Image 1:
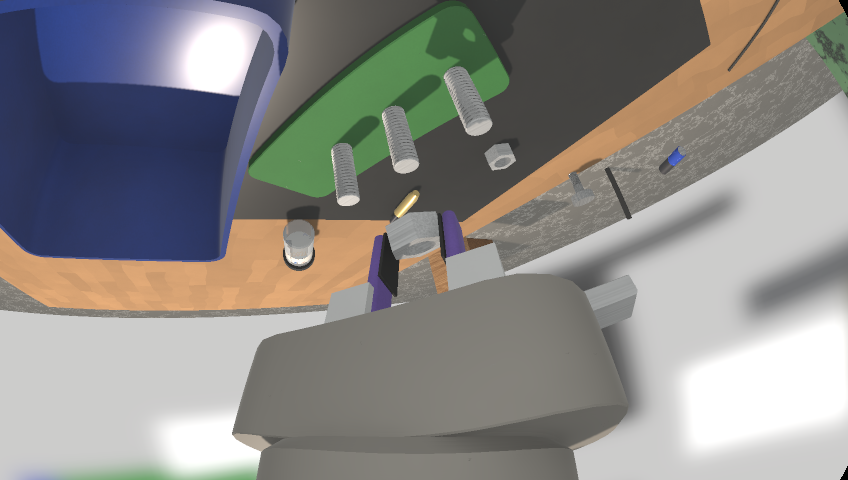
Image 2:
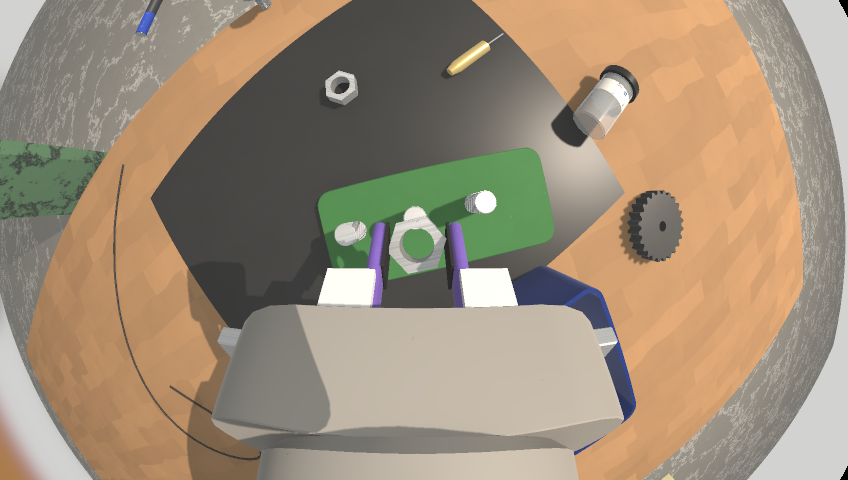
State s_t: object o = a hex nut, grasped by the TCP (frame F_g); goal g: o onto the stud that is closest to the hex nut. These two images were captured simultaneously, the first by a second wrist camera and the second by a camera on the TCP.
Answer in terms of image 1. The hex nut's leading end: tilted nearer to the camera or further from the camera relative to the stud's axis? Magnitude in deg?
1° further
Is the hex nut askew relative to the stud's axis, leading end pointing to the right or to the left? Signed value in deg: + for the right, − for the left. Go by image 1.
-4
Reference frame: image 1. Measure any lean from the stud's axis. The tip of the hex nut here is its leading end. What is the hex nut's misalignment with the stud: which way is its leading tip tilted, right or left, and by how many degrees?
Left, 4 degrees
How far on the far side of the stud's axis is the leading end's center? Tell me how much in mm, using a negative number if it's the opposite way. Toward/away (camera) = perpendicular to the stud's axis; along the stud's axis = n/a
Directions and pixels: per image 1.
-8.2
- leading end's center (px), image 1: (411, 224)
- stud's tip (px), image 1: (406, 166)
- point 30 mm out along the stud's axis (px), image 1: (422, 227)
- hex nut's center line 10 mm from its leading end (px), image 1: (419, 247)
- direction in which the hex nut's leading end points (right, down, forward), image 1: [-0.29, -0.90, 0.32]
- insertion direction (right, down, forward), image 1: [-0.23, -0.92, 0.31]
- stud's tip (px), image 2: (415, 218)
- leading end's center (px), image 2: (418, 242)
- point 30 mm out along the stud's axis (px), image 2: (414, 219)
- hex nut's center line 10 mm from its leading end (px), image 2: (416, 245)
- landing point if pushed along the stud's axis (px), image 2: (418, 236)
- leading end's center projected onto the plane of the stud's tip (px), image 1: (395, 158)
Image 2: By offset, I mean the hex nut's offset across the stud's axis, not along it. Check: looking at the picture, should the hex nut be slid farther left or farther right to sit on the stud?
Farther left
